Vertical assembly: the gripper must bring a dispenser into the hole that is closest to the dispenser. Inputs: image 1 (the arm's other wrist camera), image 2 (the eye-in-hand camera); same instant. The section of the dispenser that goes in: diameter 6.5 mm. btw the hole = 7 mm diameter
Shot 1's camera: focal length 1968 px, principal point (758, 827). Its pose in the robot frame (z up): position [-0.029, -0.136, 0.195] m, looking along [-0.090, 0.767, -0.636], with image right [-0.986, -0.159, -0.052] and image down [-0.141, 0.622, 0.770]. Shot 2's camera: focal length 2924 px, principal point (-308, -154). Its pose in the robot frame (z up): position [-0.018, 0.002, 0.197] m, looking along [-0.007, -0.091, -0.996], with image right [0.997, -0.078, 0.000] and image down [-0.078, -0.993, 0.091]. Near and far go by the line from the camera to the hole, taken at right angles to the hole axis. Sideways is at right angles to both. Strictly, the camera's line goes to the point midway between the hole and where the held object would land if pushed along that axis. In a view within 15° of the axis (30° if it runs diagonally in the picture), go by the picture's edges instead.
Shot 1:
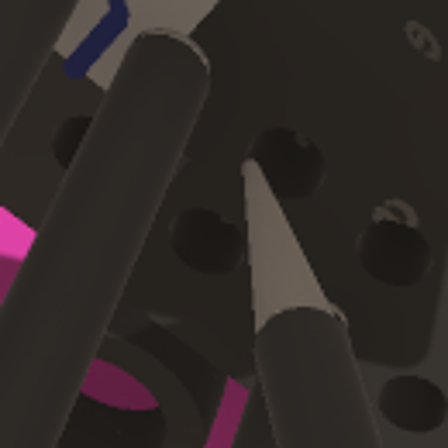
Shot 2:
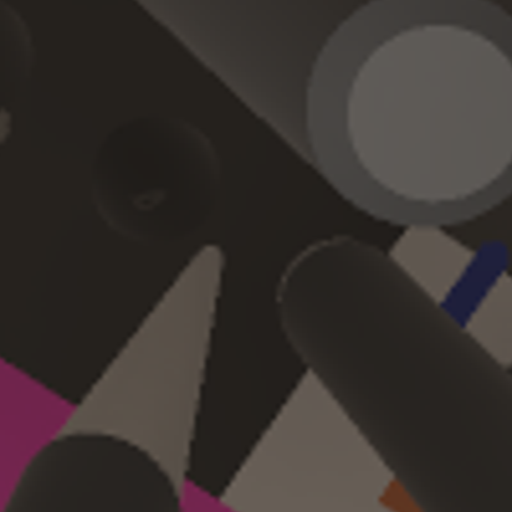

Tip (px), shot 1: (250, 166)
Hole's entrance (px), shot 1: (286, 163)
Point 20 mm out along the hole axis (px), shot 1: (236, 299)
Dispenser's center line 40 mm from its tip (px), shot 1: (323, 424)
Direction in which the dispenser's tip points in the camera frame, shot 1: [-0.30, -0.69, 0.66]
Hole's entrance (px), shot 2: (155, 179)
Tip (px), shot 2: (210, 257)
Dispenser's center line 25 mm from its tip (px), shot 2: (119, 463)
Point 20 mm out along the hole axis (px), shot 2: (222, 266)
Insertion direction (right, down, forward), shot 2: [0.00, -0.09, 1.00]
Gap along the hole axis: 5.8 mm
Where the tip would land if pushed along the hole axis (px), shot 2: (191, 232)
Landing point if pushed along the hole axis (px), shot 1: (265, 129)
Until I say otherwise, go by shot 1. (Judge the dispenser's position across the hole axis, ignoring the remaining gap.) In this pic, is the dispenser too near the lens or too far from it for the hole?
Too near
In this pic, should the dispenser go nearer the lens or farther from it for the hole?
Farther
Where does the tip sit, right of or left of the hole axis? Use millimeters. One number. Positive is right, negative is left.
-2.7
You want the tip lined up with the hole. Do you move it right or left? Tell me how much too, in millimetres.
Right, 2.7 mm
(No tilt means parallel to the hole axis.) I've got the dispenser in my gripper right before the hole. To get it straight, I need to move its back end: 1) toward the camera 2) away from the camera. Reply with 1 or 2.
2
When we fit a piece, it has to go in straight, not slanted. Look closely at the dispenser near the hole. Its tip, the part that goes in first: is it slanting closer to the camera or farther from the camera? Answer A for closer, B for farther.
B
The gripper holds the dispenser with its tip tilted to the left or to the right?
The tip is tilted to the left.
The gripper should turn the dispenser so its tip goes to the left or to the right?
So the tip goes to the right.
